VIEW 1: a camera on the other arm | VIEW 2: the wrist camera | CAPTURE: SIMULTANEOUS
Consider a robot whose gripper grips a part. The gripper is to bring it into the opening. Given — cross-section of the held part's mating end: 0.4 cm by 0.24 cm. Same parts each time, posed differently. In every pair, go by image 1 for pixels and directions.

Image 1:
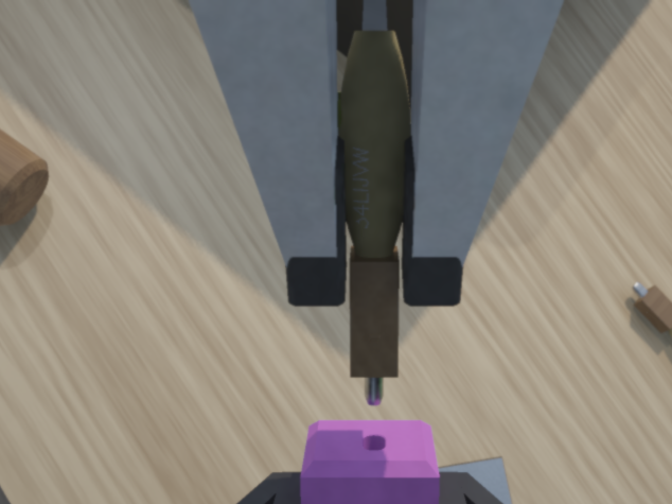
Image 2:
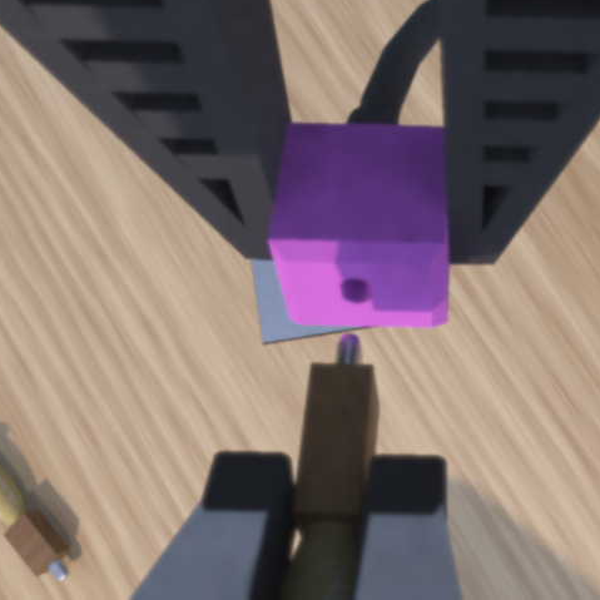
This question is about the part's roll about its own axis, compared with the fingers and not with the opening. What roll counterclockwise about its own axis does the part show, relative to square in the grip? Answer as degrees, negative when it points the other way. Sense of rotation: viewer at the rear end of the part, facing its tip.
0
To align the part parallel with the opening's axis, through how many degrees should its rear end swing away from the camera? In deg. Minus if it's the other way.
0
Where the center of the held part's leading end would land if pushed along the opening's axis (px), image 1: [373, 442]

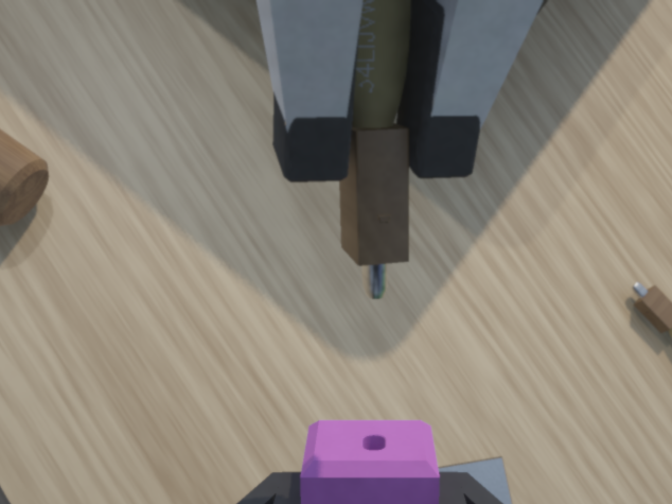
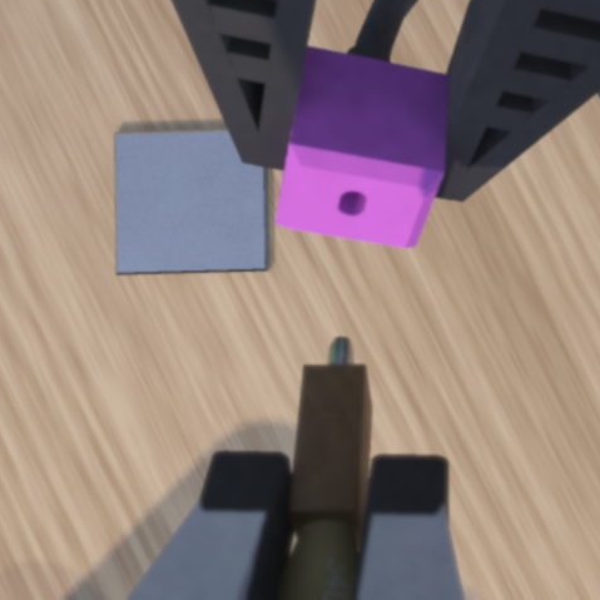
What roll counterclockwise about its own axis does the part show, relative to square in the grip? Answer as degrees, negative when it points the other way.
0
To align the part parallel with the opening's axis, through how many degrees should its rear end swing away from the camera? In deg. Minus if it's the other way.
2
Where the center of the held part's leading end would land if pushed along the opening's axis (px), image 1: [374, 460]

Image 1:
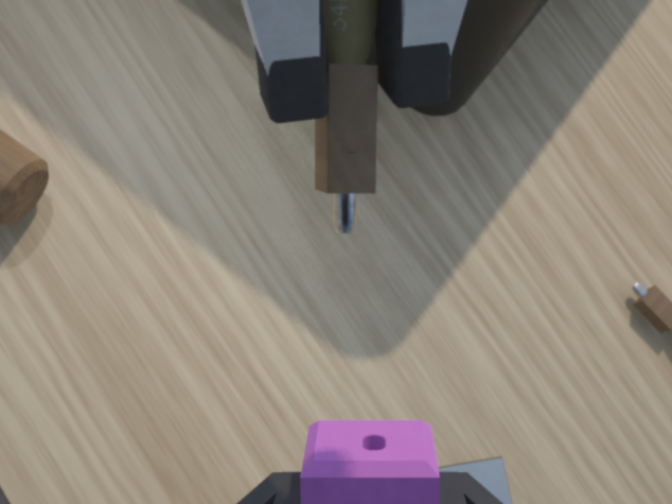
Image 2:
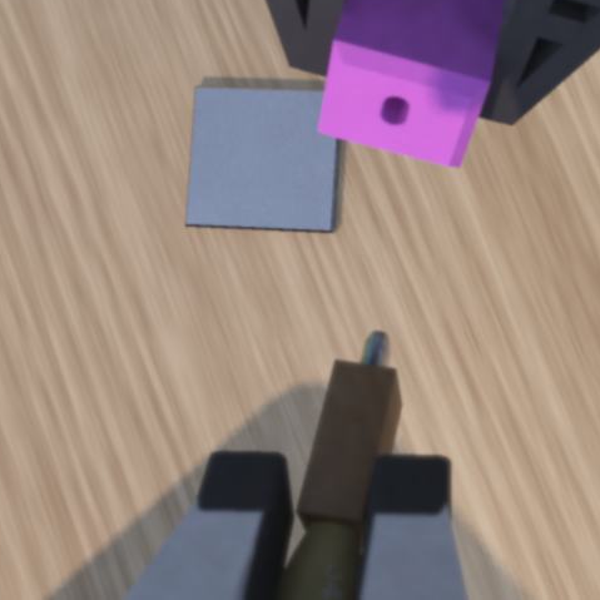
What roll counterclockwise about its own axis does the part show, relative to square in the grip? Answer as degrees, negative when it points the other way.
1
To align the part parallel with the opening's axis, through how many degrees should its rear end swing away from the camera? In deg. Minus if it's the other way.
-5
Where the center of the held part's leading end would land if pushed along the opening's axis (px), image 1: [346, 434]

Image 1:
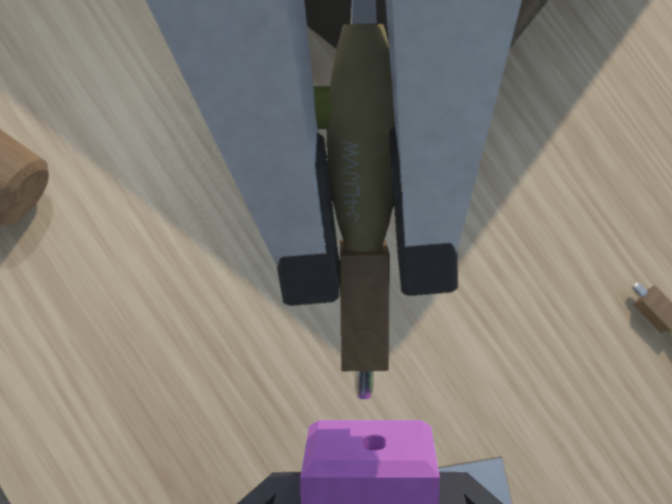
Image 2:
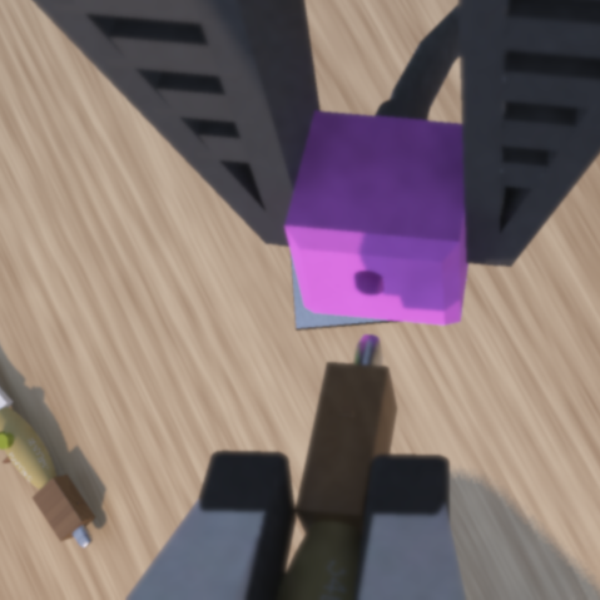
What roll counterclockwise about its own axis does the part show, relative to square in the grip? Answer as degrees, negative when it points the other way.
2
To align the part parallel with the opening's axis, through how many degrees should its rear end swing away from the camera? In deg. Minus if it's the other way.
0
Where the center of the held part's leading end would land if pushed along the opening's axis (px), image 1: [364, 440]

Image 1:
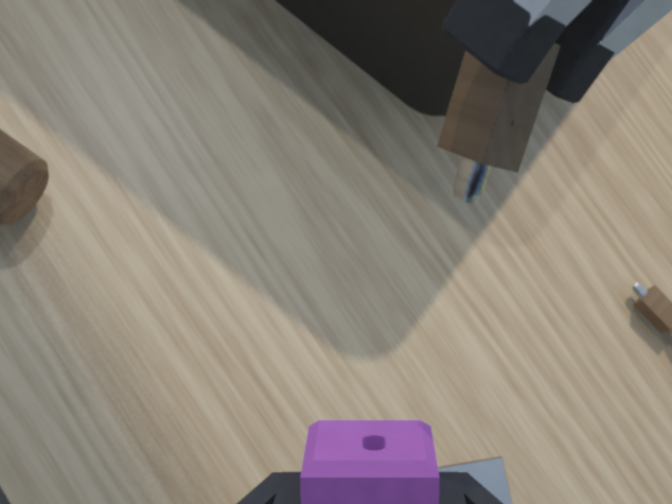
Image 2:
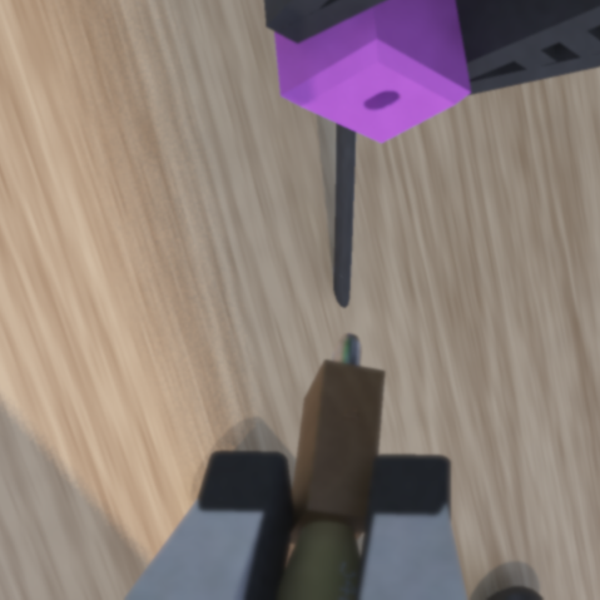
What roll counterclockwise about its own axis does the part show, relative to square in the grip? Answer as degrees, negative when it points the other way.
-20
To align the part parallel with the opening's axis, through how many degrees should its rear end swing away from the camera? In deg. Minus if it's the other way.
-2
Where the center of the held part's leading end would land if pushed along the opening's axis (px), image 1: [455, 442]

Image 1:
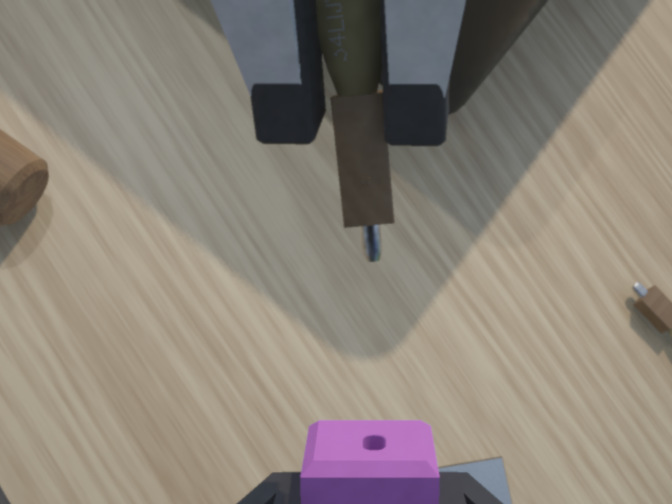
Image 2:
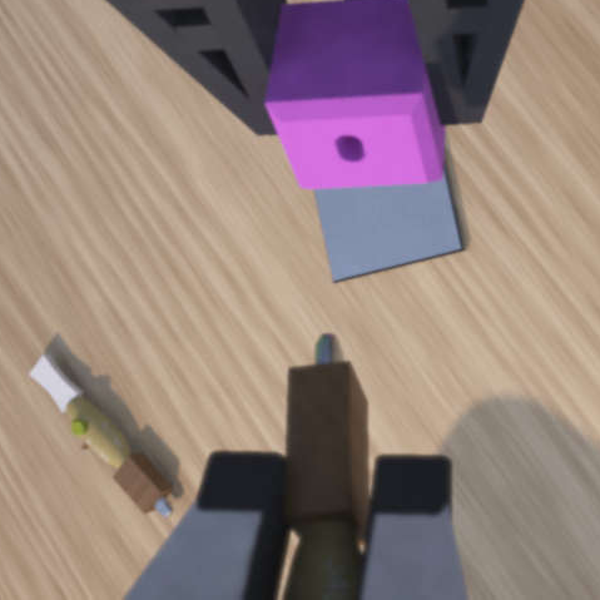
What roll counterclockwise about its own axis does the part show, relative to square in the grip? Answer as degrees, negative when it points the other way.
7
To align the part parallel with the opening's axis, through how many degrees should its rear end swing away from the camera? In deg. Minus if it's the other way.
0
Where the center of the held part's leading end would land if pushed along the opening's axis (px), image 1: [373, 442]
